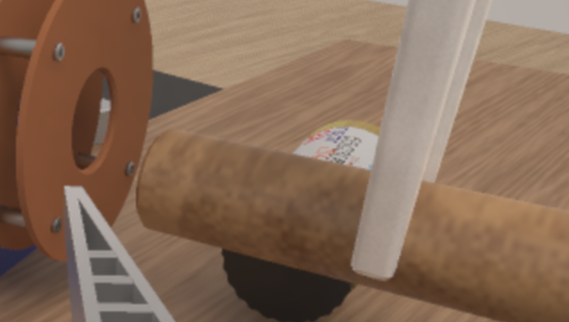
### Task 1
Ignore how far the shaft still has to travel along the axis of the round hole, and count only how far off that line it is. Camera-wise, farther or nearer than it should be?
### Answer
Nearer

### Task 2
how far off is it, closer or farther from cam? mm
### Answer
closer, 7.8 mm

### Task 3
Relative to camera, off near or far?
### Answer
Near

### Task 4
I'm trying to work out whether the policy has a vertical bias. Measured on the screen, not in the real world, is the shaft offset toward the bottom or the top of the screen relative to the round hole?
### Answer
Bottom

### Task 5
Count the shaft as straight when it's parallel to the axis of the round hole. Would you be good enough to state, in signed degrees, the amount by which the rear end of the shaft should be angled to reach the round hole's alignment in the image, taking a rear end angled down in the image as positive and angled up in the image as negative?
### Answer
-2.7°

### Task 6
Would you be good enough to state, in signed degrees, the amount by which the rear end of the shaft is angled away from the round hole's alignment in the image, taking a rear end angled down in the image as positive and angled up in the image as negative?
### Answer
+2.7°

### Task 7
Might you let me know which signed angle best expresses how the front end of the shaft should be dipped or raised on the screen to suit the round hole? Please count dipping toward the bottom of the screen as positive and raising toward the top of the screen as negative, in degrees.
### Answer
+2.7°

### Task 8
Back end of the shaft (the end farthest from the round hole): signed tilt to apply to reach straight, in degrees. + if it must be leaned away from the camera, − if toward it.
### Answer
2.7°

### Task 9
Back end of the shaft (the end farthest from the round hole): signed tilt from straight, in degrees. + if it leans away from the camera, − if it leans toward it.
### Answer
-2.7°

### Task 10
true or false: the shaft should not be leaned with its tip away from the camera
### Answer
true
